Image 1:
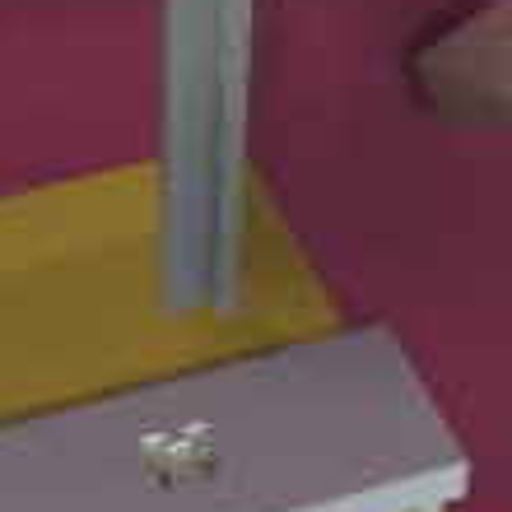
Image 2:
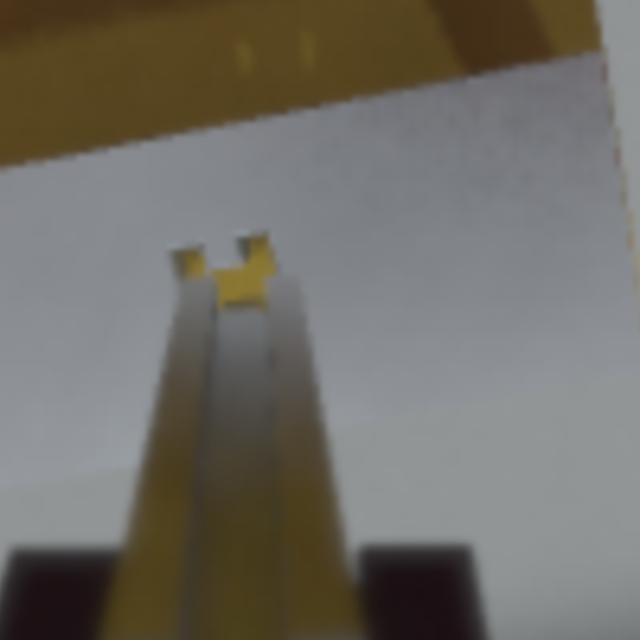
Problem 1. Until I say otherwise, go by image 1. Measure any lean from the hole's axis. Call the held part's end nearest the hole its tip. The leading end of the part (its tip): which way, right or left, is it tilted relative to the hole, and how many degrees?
Left, 6°

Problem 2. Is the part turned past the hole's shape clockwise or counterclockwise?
clockwise

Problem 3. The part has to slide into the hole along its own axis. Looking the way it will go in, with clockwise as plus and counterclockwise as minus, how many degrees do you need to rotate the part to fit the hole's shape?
-11°

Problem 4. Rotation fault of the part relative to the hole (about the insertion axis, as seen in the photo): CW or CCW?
CW

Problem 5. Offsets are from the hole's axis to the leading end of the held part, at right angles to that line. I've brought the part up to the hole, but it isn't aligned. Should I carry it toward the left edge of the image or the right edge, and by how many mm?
The left edge, 4.6 mm

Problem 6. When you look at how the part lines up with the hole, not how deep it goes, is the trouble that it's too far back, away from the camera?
Yes

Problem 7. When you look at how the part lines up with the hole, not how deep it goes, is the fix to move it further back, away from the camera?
No

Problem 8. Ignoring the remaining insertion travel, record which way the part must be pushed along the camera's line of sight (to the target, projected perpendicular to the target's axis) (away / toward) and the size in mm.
Toward, 1.2 mm
